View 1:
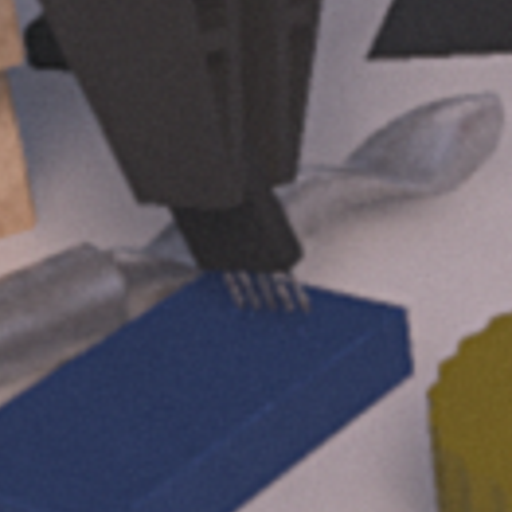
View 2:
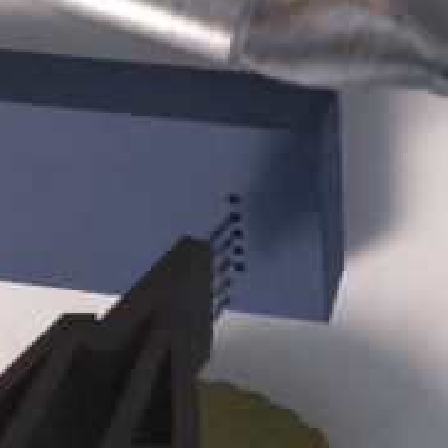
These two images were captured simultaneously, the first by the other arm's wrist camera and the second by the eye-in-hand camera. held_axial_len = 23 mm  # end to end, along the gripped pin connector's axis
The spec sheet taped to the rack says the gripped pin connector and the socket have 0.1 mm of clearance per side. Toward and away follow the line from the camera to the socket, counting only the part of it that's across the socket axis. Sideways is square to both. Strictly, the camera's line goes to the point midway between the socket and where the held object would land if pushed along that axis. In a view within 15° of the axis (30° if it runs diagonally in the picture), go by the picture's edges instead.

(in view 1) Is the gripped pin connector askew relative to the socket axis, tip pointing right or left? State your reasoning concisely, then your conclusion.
Tip at (273, 308)
10 mm back along its center line: (238, 235)
If it were straight, that would be at (261, 228)
The difference has a component of 24.3 px left
At about 9.0 px/mm, that's 24.3 / 9.0 = 2.7 mm
Its rear end leans asin(2.7 / 10) = 16° that way, so its tip points right
Answer: Right

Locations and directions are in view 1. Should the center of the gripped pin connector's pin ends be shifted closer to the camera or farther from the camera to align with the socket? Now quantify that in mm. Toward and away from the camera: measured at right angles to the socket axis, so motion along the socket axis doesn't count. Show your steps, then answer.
View 1: tip at (273, 308), socket at (266, 322)
View 2: tip at (228, 260), socket at (236, 234)
Let g be the gap along the axis, d the offset away from view 1's camera, and s the offset to the right in view 1
s ≈ 1.0 mm
In view 1 it looks 1.5 mm out along the axis: 0.89 g + 0.45 d = 1.5
In view 2 it looks 2.9 mm out along the axis: 0.75 g - 0.59 d + 0.3 s = 2.9
Solving: g = 2.4 mm, d = -1.4 mm
Answer: 1.4 mm farther
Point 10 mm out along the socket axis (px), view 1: (254, 243)
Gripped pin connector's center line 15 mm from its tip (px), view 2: (149, 350)
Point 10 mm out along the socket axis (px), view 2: (206, 306)
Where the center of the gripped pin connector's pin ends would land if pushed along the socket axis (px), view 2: (235, 245)
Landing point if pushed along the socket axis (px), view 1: (276, 326)

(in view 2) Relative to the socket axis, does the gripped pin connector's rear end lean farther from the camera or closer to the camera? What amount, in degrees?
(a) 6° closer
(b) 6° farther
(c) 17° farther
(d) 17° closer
a

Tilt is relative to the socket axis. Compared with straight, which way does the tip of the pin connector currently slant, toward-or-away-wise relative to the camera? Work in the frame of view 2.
Away from the camera
